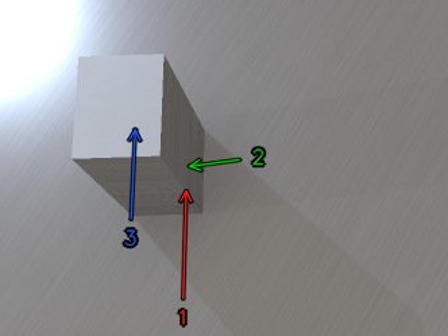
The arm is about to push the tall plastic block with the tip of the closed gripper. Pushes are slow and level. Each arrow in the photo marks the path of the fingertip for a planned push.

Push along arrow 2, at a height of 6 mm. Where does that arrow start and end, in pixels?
From [240, 159] to [189, 166]

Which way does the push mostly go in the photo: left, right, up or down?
left

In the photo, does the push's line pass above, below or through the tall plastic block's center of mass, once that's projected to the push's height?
Through it

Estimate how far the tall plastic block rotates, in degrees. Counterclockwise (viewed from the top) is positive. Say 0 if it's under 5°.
0
